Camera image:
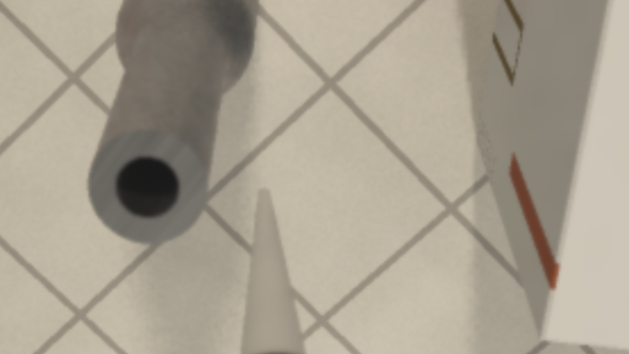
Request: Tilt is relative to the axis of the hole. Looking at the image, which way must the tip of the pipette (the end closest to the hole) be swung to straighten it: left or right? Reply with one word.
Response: right
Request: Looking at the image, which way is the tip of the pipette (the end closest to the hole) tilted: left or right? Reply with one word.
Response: left
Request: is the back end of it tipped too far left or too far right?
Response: right
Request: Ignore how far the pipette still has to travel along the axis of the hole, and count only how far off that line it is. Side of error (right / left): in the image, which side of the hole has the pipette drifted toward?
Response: Right
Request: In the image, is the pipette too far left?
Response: No
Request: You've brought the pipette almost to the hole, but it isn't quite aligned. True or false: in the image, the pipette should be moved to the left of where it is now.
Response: True
